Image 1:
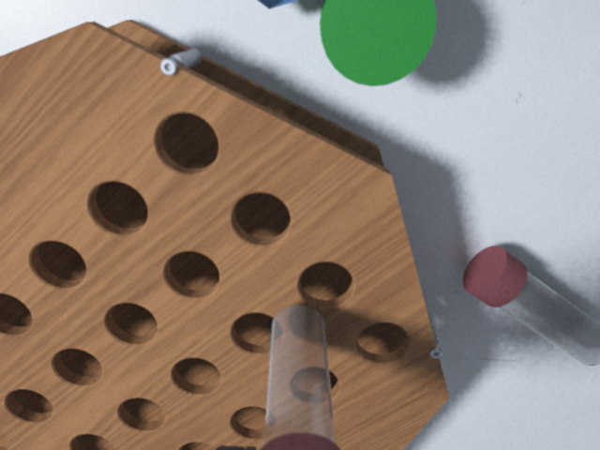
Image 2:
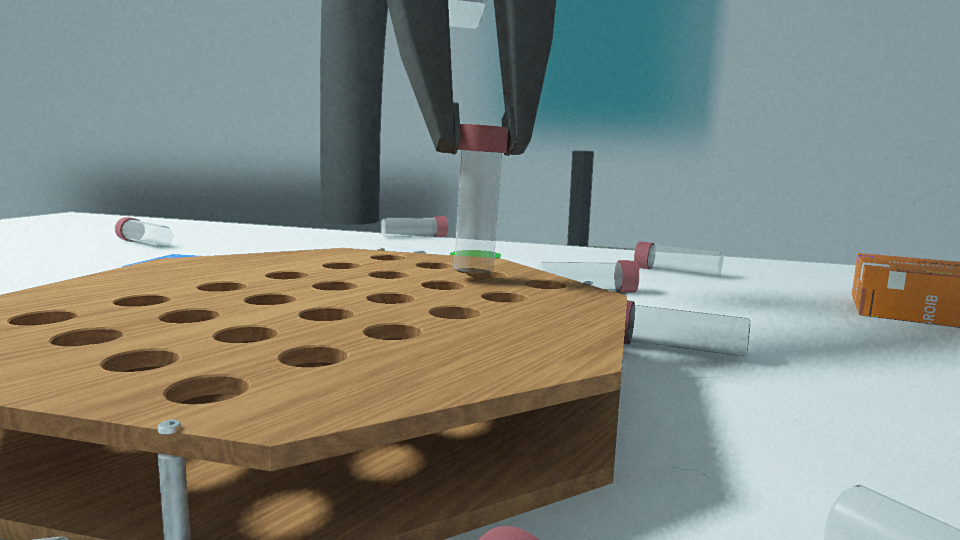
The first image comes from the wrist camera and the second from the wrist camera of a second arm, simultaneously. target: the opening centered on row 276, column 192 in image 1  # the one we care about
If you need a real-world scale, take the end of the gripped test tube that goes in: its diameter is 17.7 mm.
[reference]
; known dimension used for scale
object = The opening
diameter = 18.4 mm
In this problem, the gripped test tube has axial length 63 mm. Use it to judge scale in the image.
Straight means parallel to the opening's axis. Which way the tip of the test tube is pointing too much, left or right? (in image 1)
It points too much to the left.
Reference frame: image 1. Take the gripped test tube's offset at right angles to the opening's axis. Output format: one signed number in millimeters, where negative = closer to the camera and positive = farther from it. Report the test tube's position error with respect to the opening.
6.9
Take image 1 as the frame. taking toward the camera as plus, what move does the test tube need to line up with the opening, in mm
+6.9 mm
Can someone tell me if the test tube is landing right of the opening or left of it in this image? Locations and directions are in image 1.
It's landing right of it.
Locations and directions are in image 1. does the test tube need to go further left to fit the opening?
yes
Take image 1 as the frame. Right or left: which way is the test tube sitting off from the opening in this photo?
right
